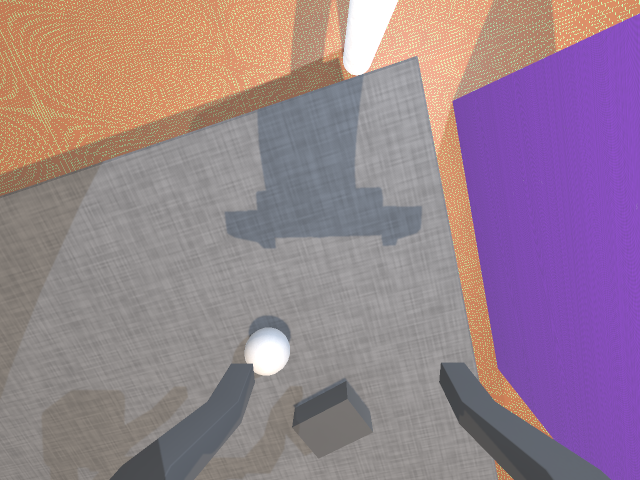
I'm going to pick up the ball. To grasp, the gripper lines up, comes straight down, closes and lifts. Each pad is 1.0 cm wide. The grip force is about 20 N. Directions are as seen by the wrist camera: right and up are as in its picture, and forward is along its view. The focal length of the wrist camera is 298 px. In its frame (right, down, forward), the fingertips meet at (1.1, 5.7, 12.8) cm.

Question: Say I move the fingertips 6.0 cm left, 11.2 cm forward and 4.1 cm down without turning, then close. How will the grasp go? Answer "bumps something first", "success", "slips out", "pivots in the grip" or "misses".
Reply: success

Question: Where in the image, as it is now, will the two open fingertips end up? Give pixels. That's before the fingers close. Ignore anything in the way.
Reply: (211, 361) and (309, 361)

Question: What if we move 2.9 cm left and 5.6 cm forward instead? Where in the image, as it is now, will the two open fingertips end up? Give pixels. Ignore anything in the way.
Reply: (227, 333) and (356, 332)

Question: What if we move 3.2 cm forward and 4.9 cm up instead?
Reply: (267, 257) and (415, 254)
